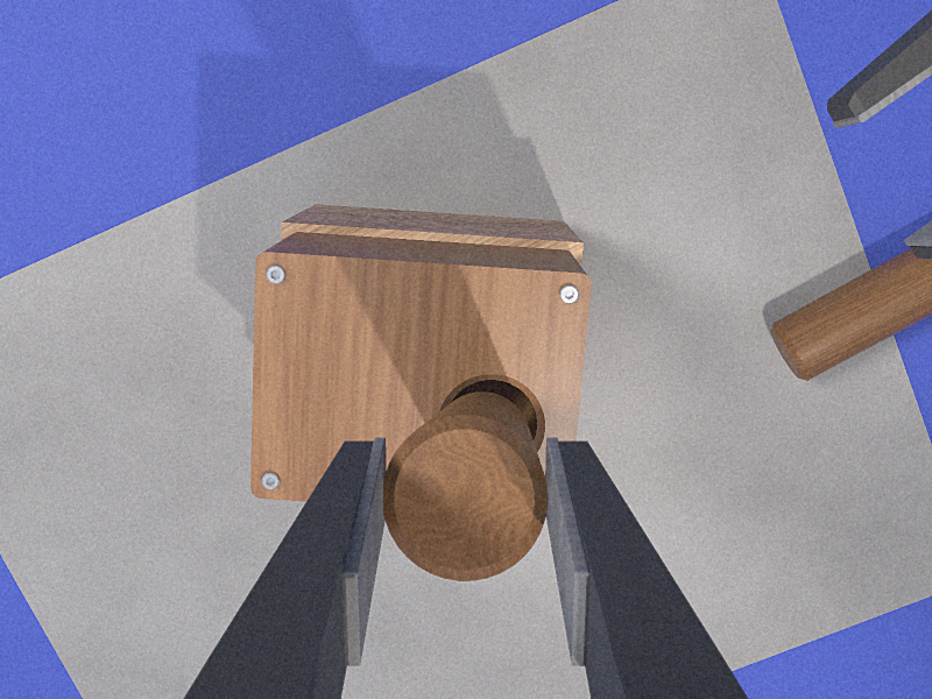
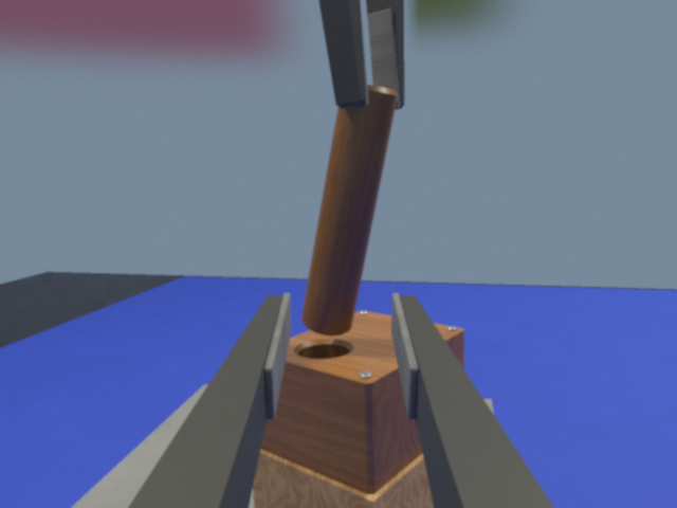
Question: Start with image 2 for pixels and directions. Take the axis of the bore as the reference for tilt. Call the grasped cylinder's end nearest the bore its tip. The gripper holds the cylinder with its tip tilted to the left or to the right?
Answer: The tip is tilted to the left.
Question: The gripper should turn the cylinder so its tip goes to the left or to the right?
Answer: So the tip goes to the right.
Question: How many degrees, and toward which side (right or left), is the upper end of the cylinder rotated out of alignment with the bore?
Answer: 12° to the right
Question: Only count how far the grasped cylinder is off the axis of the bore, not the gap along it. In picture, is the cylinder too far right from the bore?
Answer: Yes
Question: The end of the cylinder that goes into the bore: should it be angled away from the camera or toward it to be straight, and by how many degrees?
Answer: Toward the camera, 7°
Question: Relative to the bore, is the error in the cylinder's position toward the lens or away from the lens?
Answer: Away from the lens
